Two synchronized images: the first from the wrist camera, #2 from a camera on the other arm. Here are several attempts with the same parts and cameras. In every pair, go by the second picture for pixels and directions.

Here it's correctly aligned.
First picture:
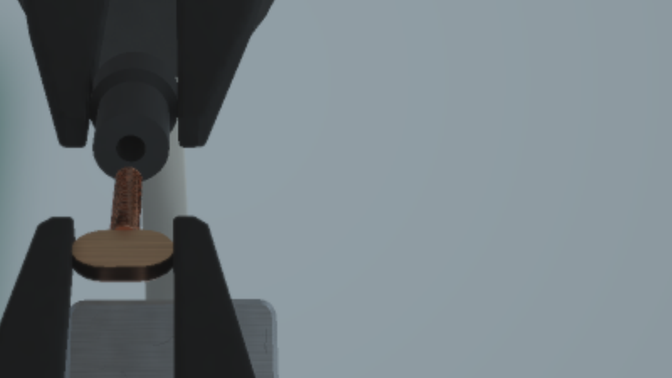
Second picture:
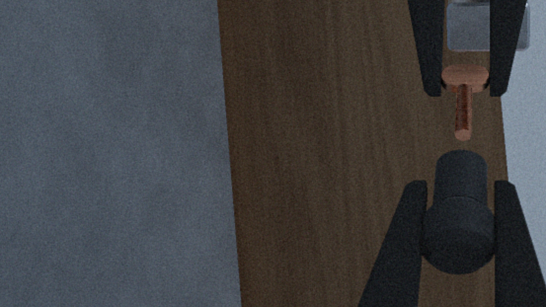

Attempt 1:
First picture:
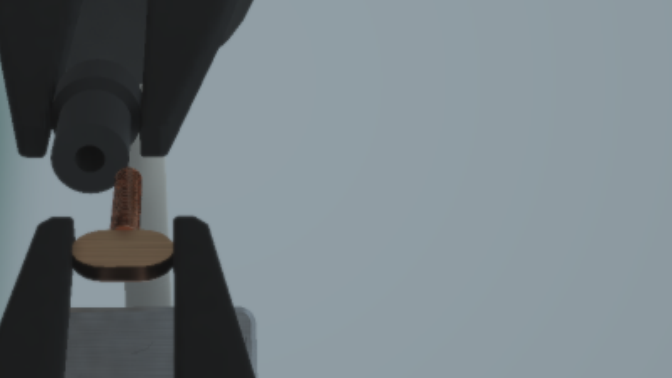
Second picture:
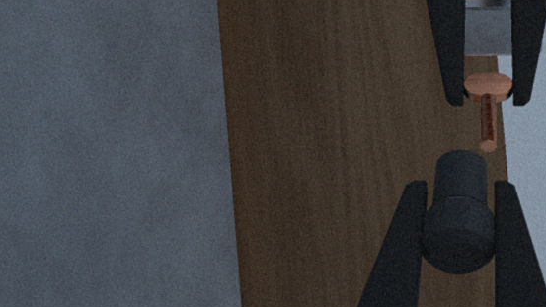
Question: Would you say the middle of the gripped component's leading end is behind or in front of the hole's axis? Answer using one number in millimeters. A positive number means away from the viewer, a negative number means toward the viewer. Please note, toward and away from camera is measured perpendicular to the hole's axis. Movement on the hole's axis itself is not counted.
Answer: -0.3
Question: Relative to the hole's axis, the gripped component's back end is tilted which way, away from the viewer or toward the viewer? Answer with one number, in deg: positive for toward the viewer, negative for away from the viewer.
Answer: 0
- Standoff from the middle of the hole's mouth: 6.4 mm

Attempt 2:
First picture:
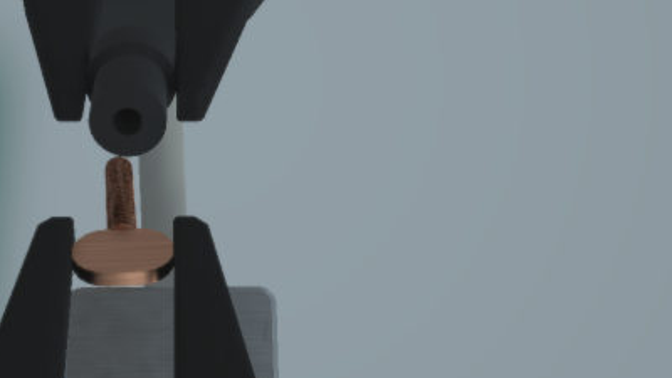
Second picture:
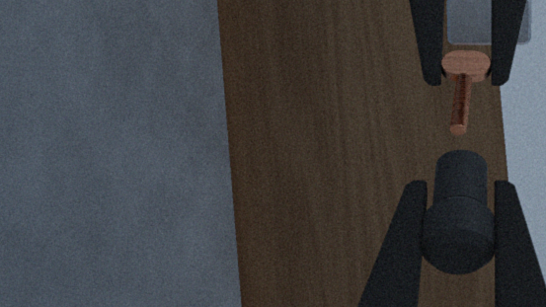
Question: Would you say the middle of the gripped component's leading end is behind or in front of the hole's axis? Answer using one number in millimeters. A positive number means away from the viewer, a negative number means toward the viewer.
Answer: -3.3
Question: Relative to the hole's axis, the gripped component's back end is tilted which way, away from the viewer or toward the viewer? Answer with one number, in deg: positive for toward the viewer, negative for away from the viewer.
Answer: 6
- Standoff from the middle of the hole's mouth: 8.4 mm

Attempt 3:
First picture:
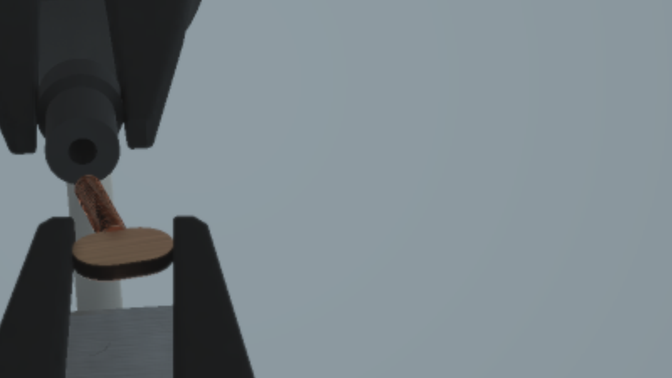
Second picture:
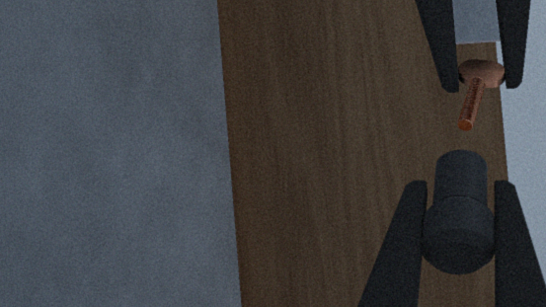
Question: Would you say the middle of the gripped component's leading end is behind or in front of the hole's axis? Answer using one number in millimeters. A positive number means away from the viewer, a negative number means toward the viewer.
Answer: 1.0
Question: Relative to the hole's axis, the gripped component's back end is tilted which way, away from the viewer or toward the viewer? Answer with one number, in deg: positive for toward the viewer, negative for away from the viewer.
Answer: -1
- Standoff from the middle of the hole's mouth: 14.4 mm
